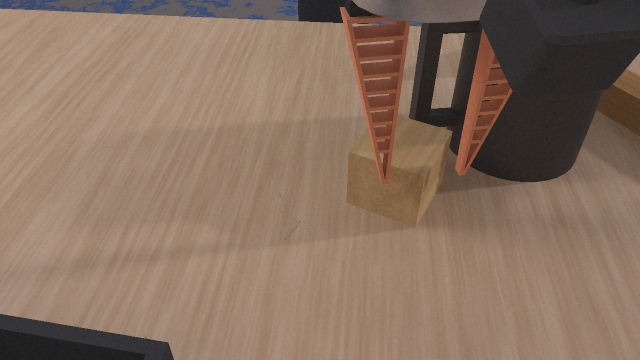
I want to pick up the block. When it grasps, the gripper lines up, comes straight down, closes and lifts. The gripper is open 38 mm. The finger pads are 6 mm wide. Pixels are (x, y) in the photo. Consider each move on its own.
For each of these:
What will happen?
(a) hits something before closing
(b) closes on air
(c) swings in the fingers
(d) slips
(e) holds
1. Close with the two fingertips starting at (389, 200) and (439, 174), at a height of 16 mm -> a
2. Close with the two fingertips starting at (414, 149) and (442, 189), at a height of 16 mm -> a
